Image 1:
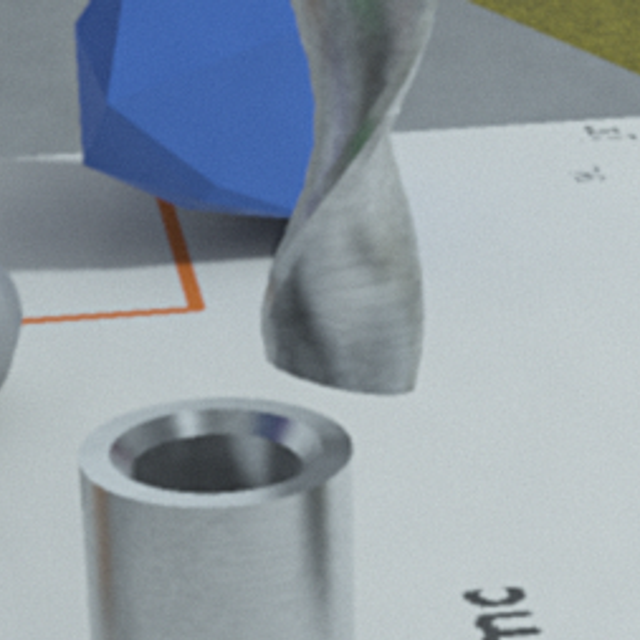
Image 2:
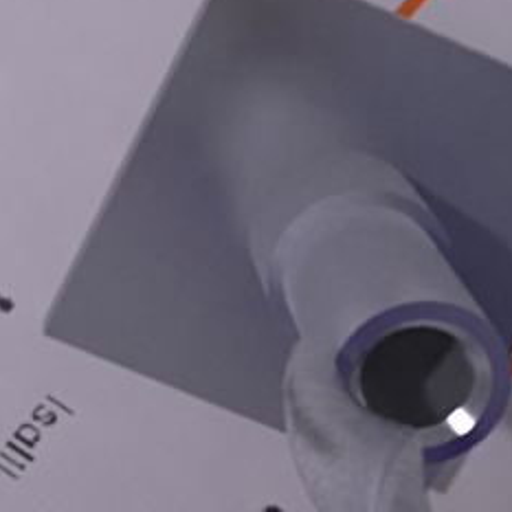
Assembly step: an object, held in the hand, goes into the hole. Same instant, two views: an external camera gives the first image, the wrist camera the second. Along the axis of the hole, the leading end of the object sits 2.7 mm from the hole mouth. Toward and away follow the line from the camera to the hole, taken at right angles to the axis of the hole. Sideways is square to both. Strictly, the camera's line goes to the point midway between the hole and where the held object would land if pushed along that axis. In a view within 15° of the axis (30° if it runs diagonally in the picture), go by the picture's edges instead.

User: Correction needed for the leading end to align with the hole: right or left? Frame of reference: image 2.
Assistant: Right
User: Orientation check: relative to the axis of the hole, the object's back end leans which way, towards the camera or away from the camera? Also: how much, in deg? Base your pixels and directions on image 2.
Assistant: 5 degrees towards
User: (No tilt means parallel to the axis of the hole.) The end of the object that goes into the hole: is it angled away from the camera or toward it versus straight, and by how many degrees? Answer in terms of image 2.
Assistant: Away from the camera, 5°
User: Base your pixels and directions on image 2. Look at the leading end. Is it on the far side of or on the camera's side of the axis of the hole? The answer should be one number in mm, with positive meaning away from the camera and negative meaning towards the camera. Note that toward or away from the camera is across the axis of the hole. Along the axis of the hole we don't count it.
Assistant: -6
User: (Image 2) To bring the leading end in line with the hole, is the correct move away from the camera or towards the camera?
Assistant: Away
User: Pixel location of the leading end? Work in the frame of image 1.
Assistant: (339, 371)
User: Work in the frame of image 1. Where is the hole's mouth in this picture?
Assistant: (215, 450)
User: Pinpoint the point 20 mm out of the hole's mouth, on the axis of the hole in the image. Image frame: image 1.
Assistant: (204, 175)
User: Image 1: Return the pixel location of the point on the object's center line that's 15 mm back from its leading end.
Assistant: (349, 178)
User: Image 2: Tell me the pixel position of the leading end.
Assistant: (318, 389)
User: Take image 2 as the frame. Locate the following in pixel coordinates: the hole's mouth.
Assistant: (420, 384)
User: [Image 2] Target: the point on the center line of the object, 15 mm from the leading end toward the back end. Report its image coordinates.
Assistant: (359, 456)
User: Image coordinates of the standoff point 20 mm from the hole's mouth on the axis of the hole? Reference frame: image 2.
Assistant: (483, 498)
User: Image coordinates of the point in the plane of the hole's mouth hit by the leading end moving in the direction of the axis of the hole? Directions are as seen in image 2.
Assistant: (312, 375)
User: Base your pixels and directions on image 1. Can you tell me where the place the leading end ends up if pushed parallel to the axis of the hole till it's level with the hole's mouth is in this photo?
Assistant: (340, 406)
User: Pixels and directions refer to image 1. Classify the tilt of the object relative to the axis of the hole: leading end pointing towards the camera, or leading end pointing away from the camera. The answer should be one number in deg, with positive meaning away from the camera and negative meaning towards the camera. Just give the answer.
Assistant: +6
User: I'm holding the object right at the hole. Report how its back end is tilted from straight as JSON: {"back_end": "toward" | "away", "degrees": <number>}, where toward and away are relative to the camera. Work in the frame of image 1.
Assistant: {"back_end": "toward", "degrees": 6}
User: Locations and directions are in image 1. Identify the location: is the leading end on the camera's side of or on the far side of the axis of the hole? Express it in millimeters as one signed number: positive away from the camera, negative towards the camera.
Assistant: +7
